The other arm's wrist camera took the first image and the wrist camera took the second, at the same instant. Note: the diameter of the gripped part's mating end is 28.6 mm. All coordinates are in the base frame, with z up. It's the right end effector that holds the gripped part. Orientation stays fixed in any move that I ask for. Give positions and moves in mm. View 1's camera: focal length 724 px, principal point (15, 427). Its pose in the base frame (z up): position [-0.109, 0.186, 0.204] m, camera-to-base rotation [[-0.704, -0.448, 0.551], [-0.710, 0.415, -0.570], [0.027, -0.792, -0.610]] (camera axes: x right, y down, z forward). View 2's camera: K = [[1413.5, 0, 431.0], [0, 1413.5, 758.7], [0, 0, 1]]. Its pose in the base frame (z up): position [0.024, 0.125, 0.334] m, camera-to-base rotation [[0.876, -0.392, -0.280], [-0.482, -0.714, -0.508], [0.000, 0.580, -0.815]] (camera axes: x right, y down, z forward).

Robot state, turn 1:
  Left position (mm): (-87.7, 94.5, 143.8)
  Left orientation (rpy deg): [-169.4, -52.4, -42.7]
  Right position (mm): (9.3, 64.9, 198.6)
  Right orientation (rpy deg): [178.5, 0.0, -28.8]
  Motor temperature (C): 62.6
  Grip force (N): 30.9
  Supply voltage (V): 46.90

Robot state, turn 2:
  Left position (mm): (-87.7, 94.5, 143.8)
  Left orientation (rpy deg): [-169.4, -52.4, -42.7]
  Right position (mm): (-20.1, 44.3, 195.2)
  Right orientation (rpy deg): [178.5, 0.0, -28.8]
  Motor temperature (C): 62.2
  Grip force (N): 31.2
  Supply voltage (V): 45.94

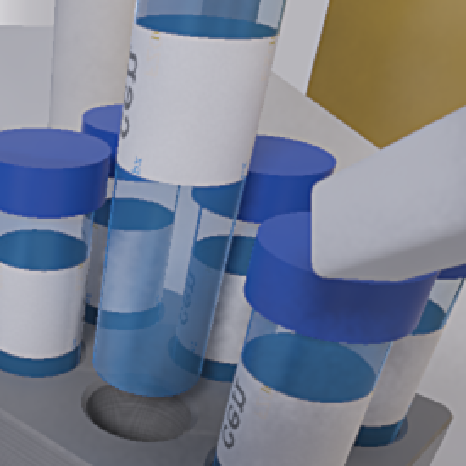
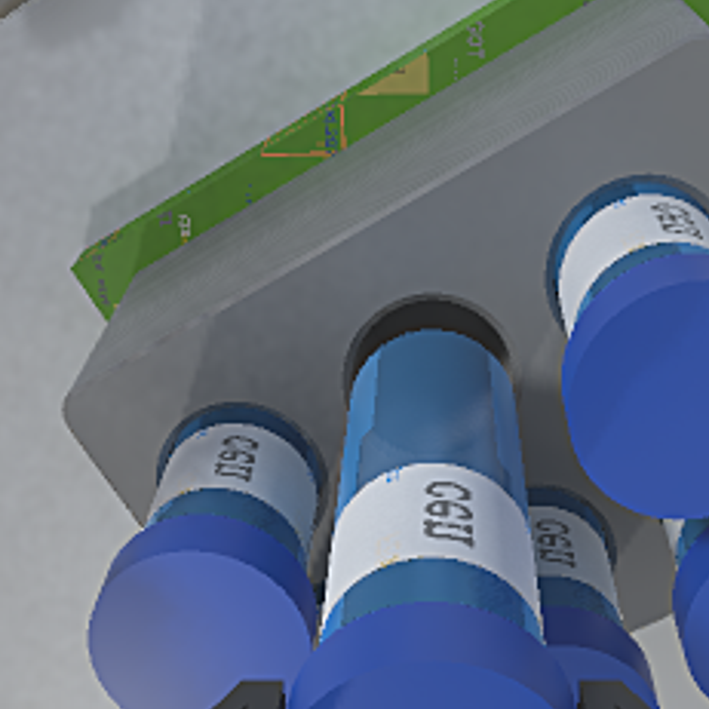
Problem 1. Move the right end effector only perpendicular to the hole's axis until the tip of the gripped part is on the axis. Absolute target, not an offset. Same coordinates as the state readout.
(-20.1, 44.3, 195.2)
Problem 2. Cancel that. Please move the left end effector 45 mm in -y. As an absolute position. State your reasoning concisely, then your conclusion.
Now at (-87.7, 94.5, 143.8)
Move by (0.0, -45.0, 0.0)
x: -87.7 + 0.0 = -87.7
y: 94.5 - 45.0 = 49.5
z: 143.8 + 0.0 = 143.8
=> (-87.7, 49.5, 143.8)
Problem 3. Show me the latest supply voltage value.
45.94 V
